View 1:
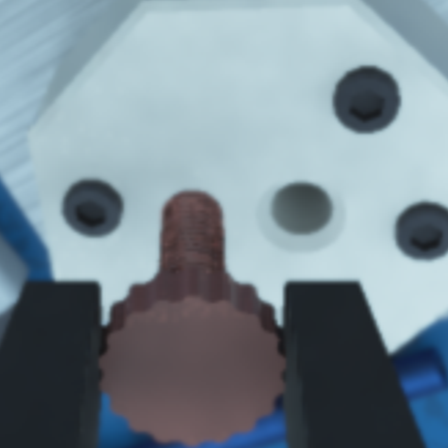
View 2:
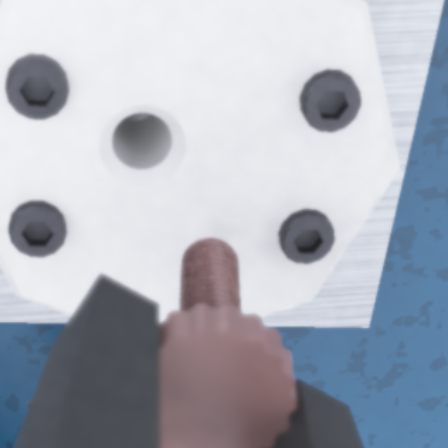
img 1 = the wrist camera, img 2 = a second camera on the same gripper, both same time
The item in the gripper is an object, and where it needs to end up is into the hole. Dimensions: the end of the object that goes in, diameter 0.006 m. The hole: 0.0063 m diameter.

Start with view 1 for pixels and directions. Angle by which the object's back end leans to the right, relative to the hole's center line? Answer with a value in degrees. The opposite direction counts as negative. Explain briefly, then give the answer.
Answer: Tip at (192, 216)
20 mm back along its center line: (192, 343)
If it were straight, that would be at (163, 351)
The difference has a component of 27.4 px to the right
At about 12.68 px/mm, that's 27.4 / 12.68 = 2.2 mm
Its back end leans asin(2.2 / 20) = 6° that way, so its tip points to the left
Answer: +6

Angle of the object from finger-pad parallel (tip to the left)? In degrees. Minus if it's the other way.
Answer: 0

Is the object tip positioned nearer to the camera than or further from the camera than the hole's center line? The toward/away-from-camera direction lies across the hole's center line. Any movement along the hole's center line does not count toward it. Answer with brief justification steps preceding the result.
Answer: View 1: tip at (192, 216), hole at (301, 215)
View 2: tip at (209, 261), hole at (143, 146)
Let g be the gap along the axis, d the offset away from view 1's camera, and s the offset to the right in view 1
s ≈ -10.2 mm
In view 1 it looks 0.7 mm out along the axis: 0.53 g + 0.84 d + 0.07 s = 0.7
In view 2 it looks 12.3 mm out along the axis: 0.42 g - 0.64 d - 0.64 s = 12.3
Solving: g = 8.3 mm, d = -3.6 mm
Answer: nearer

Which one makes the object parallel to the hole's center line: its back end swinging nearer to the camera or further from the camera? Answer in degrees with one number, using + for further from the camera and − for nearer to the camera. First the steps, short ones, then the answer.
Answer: Tip at (192, 216)
20 mm back along its center line: (192, 343)
If it were straight, that would be at (163, 351)
The difference has a component of 10.3 px nearer to the camera
At about 9.8 px/mm, that's 10.3 / 9.8 = 1.1 mm
Its back end leans asin(1.1 / 20) = 3° that way, so its tip points further from the camera
Answer: +3

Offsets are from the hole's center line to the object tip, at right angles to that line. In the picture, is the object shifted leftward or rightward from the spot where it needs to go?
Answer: It's shifted leftward.

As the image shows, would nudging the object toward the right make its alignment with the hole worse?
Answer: No
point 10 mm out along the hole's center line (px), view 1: (296, 273)
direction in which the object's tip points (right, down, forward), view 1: [0.00, -0.61, 0.79]
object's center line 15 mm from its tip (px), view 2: (210, 342)
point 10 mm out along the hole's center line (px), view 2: (150, 191)
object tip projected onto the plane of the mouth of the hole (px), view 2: (200, 223)
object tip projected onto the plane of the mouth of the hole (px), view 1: (201, 170)

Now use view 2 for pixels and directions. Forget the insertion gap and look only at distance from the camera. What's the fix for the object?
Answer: Move it toward the camera.

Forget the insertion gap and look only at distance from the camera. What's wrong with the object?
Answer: Too far from the camera.
